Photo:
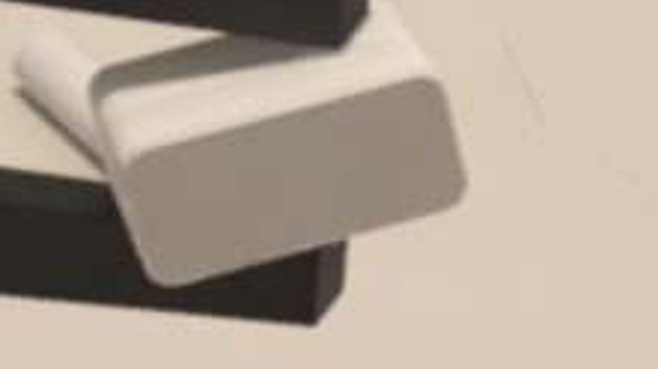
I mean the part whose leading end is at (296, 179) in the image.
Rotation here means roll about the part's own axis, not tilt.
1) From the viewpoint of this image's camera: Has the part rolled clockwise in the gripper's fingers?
no
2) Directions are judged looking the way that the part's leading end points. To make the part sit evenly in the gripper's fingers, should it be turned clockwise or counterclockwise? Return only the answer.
counterclockwise
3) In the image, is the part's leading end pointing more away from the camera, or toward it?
toward
